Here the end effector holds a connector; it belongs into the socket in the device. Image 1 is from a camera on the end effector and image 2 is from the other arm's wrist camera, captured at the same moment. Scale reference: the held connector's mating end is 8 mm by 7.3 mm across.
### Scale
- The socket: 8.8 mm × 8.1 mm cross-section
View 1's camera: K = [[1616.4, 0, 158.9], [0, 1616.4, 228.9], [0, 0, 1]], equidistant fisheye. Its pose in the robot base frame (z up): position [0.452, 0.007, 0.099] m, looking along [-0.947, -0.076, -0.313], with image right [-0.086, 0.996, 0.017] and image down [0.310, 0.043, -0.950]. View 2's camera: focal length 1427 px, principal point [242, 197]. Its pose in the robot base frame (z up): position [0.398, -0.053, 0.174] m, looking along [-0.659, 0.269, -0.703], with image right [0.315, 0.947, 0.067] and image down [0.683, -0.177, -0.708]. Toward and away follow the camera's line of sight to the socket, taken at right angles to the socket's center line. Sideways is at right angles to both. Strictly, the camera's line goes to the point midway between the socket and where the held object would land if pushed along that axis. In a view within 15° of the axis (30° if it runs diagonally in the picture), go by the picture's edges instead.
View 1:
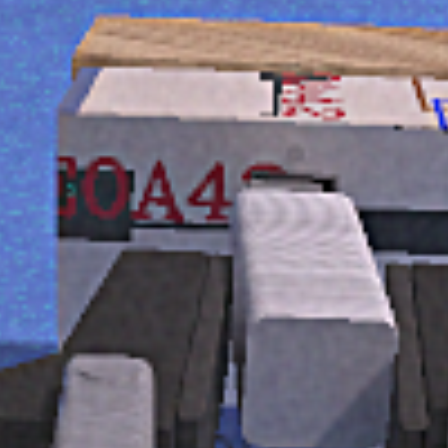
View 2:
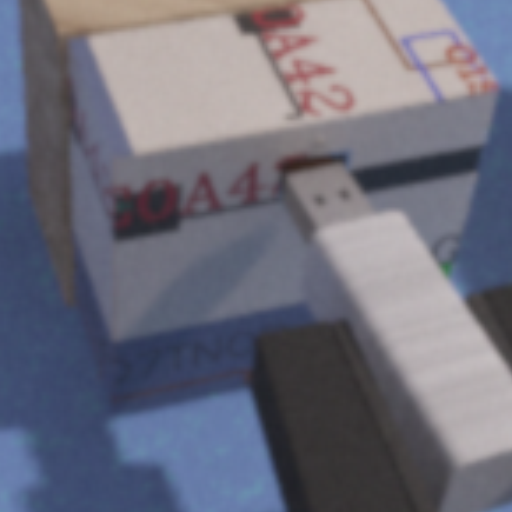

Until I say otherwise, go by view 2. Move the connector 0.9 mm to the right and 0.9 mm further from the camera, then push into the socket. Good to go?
No. Tilt the connector's back end 3.9° to the left, pivoting on its tip. Then make that move, and guide it straight in.
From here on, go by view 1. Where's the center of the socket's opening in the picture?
[293, 211]
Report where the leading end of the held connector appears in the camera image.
[282, 211]
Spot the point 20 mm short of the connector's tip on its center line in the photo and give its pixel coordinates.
[295, 271]
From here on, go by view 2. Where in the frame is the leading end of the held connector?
[309, 188]
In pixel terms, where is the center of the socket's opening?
[313, 180]
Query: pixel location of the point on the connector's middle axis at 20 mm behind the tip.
[378, 296]
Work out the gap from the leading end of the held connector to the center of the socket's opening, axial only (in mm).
1.7
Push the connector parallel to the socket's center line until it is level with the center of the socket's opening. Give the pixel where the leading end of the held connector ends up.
[305, 179]
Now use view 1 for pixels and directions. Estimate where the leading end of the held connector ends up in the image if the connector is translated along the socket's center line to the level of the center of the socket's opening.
[282, 207]
